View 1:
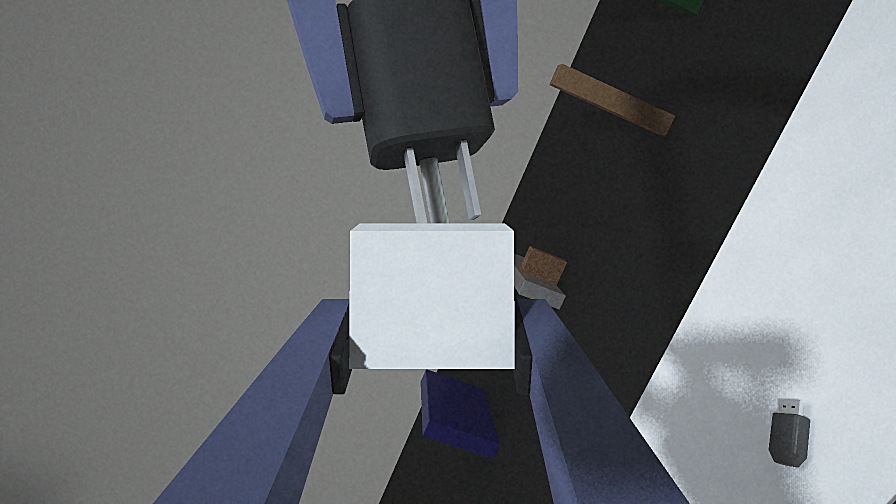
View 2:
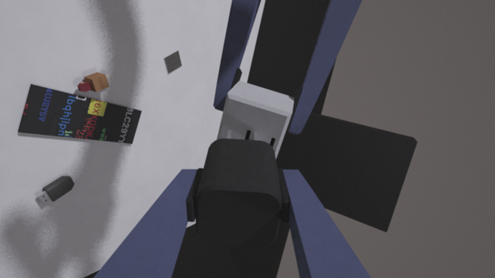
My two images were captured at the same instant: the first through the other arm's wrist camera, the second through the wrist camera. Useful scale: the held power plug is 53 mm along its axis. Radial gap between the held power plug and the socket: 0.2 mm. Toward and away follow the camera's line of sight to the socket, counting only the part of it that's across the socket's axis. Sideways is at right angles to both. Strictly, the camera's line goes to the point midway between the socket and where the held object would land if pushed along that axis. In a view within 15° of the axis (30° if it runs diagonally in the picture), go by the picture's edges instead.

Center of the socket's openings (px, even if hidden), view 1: [413, 231]
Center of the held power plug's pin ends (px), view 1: [445, 225]
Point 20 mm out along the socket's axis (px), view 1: [413, 149]
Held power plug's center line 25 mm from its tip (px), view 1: [426, 125]
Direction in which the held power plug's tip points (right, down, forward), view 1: [0.19, 0.98, -0.05]
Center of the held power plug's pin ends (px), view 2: [241, 145]
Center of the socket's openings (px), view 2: [256, 148]
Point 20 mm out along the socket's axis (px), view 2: [249, 168]
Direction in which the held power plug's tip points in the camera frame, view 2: [0.00, -0.46, 0.89]
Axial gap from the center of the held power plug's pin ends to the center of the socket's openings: 1.5 mm
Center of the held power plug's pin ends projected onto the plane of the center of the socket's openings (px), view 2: [242, 144]
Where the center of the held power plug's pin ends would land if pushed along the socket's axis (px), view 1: [445, 231]
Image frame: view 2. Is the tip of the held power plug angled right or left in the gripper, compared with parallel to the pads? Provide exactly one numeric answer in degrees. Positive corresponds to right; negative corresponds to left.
0.0
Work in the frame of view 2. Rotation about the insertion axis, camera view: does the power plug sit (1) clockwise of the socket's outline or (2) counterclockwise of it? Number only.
2
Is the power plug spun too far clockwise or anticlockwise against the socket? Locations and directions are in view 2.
anticlockwise
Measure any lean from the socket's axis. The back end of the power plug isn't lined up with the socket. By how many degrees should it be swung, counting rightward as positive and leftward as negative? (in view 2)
-10.9°
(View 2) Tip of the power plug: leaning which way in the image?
Left
